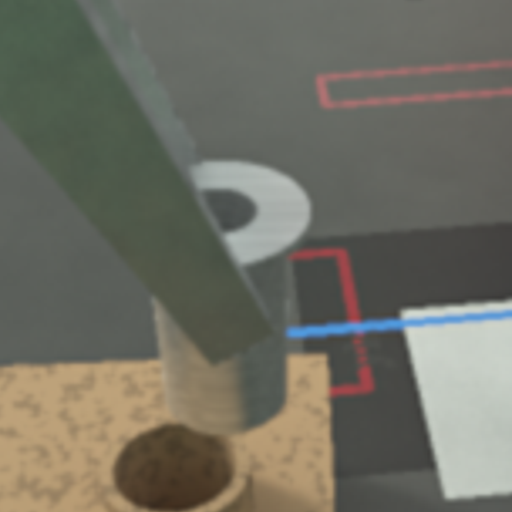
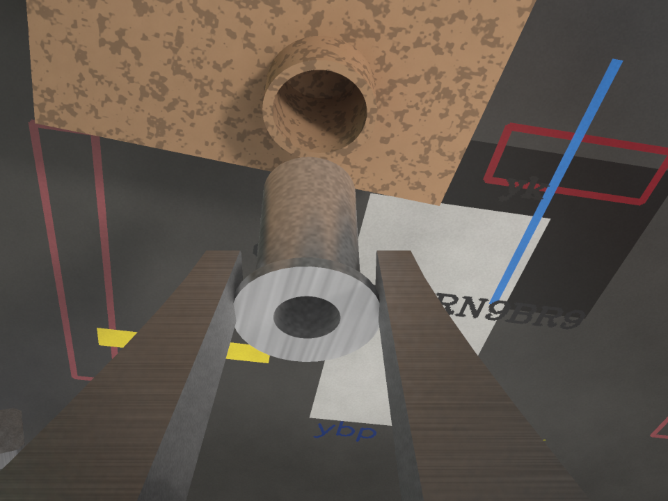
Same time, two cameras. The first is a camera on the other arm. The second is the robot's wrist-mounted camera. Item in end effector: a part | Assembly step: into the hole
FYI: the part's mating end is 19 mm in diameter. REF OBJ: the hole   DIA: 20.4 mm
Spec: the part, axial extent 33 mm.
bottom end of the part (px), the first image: [226, 391]
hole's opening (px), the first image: [175, 466]
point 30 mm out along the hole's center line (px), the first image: [151, 325]
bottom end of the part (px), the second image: [309, 194]
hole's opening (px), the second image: [319, 113]
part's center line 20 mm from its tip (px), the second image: [308, 264]
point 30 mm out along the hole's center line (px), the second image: [317, 200]
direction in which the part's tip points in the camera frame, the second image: [-0.01, -0.71, 0.71]
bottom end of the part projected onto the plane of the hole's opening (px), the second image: [311, 150]
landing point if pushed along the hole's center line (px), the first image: [234, 462]
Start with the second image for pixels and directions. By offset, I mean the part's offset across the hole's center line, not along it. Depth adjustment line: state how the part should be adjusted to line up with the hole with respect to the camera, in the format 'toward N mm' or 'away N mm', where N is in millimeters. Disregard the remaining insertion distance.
toward 9.6 mm
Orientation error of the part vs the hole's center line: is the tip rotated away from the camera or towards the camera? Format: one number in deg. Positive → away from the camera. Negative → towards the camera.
-2
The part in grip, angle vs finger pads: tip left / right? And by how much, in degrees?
1° left
